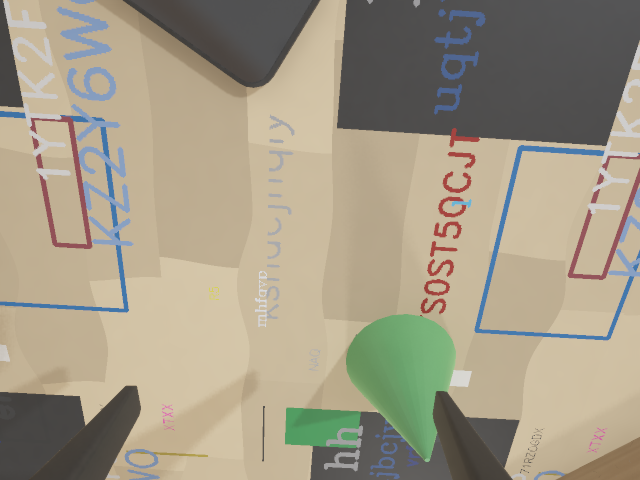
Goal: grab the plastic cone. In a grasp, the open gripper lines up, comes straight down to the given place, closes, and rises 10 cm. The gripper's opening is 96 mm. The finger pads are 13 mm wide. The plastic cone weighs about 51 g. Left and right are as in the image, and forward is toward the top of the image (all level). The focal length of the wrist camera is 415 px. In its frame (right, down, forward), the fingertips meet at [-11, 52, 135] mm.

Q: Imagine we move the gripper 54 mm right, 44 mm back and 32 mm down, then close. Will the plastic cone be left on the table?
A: No

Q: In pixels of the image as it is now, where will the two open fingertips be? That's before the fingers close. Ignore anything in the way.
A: [309, 424] and [530, 428]

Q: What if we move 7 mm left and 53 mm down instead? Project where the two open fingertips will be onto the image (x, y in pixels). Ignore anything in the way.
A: [171, 310] and [387, 314]

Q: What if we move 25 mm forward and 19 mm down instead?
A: [149, 301] and [428, 305]
